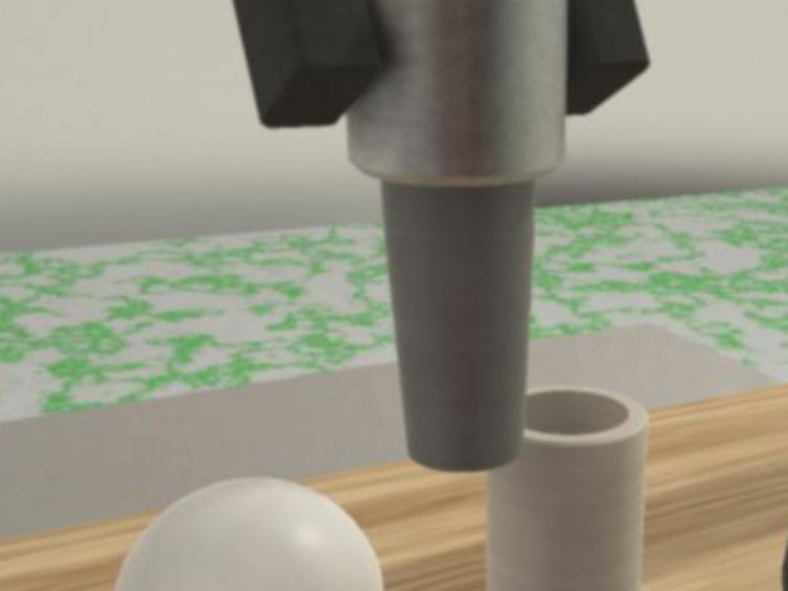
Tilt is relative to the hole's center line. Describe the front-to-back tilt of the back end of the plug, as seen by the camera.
Leaning toward the camera
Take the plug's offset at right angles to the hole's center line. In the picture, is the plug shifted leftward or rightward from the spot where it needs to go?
It's shifted leftward.
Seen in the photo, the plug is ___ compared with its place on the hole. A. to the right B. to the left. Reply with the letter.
B
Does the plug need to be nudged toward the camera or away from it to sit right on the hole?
Away from it
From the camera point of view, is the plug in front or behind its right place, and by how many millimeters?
In front, 14.4 mm
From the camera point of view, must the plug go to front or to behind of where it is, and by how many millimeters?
To behind, 14.4 mm
